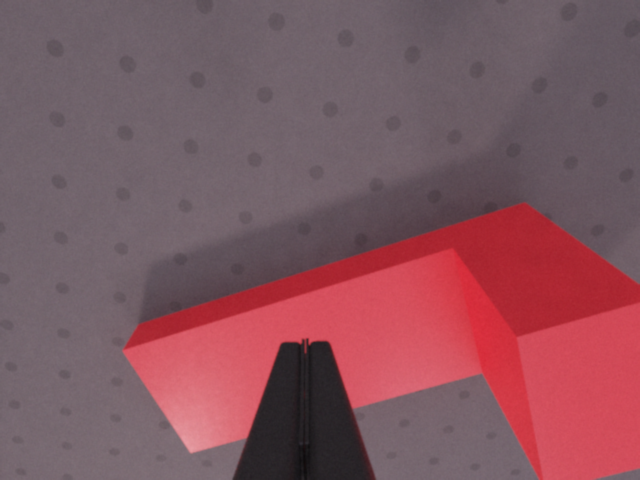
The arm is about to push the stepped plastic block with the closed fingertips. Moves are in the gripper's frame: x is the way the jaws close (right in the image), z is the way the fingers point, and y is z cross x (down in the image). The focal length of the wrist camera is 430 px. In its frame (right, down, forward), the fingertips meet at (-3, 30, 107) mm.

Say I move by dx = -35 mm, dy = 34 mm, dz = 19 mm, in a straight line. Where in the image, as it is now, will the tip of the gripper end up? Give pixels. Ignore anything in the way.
(198, 409)

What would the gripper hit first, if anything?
Nothing

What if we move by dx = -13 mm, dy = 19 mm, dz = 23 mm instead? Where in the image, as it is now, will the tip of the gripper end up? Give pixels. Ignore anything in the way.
(266, 361)

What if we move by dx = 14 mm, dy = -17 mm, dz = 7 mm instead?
(360, 283)
